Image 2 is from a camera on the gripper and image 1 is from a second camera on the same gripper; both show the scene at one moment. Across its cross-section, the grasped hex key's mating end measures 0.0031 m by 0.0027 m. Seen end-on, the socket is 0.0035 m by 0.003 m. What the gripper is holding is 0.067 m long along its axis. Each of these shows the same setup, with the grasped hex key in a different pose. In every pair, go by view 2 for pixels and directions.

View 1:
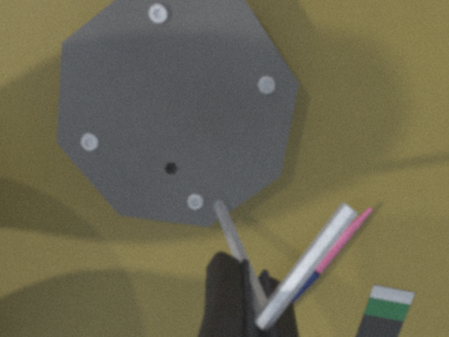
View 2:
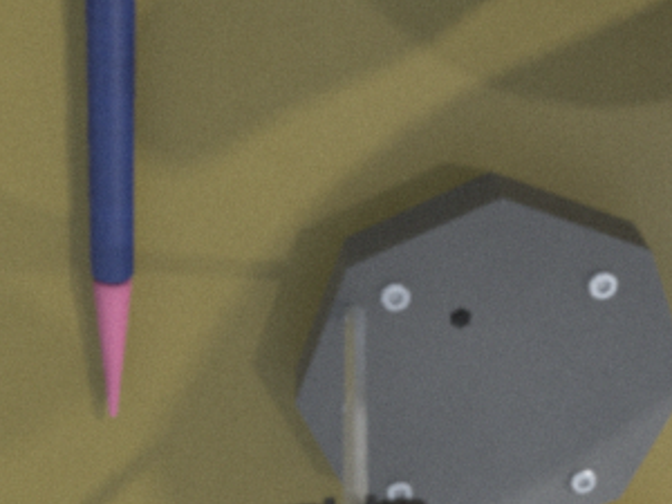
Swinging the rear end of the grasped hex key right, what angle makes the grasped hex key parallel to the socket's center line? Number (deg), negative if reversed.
+3

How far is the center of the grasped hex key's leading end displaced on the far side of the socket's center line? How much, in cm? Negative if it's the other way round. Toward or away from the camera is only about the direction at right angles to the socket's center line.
-0.43

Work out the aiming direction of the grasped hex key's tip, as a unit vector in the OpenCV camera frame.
[-0.01, -0.65, 0.76]

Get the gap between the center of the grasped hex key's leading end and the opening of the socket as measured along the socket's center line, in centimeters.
0.02

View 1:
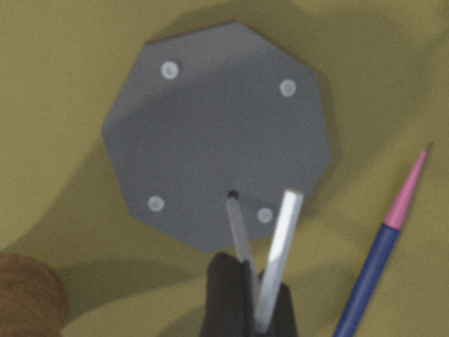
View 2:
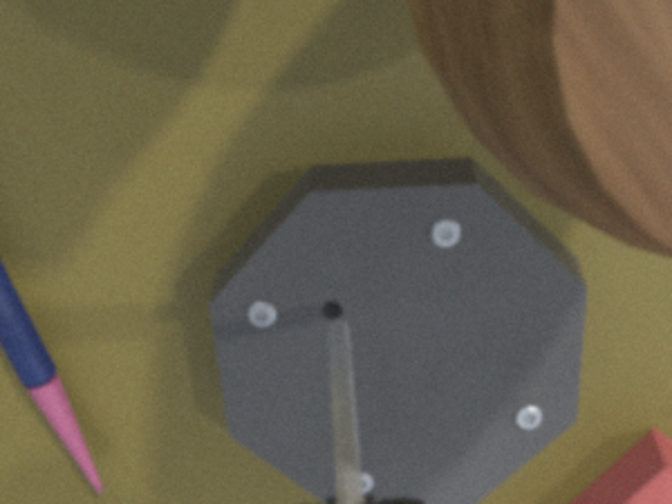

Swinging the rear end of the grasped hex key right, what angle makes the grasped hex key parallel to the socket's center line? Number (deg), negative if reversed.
-3

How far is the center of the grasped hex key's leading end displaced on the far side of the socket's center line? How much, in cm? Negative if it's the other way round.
-0.05

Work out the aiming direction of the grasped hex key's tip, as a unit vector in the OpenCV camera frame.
[-0.05, -0.61, 0.79]

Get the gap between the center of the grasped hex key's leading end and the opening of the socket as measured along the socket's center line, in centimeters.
0.62
